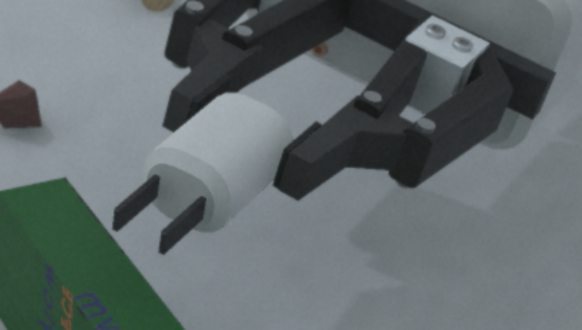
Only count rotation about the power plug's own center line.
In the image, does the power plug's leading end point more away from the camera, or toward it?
Toward
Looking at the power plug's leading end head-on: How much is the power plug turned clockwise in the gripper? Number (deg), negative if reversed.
-5
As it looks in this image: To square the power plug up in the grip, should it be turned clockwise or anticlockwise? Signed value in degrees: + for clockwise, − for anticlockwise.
5
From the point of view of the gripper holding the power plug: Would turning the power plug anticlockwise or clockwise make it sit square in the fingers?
Anticlockwise
